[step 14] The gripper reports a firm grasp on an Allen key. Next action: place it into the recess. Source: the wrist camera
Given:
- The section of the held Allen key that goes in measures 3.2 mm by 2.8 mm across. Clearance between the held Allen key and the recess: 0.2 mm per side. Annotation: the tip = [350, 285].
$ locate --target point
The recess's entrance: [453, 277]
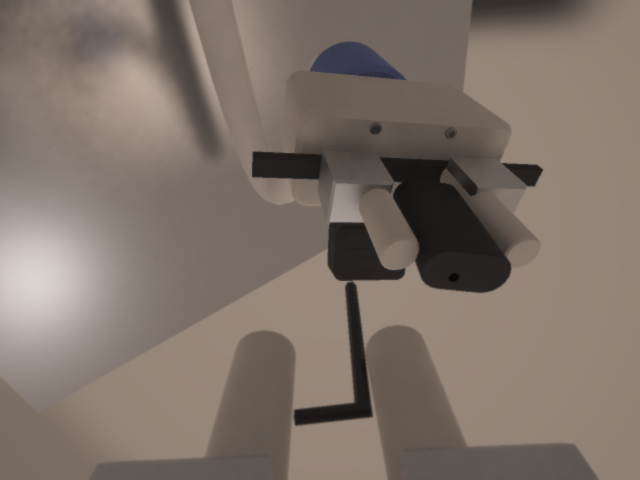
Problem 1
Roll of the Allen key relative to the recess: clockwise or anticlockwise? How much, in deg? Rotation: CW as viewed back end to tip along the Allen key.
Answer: Can't tell exactly from this view: somewhere between 8° clockwise and 22° anticlockwise. I'd look again from closer, or from another side.
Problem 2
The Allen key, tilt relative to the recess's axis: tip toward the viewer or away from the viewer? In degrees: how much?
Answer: 0°
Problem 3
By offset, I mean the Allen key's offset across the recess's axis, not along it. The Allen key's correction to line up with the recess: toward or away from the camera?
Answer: Away
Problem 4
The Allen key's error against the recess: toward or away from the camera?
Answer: Toward
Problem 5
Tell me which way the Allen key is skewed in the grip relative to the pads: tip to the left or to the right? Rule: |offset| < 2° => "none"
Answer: none
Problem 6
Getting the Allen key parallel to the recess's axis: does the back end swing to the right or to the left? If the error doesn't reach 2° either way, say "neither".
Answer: neither
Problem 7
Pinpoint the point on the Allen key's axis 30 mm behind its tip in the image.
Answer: [359, 376]
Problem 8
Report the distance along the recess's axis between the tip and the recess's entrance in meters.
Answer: 0.011 m
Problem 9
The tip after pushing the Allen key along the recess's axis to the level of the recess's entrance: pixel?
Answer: [348, 263]
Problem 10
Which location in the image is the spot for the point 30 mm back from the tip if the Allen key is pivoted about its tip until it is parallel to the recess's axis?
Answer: [359, 376]
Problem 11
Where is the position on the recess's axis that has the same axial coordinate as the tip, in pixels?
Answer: [465, 300]
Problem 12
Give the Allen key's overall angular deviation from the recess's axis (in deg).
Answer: 0°
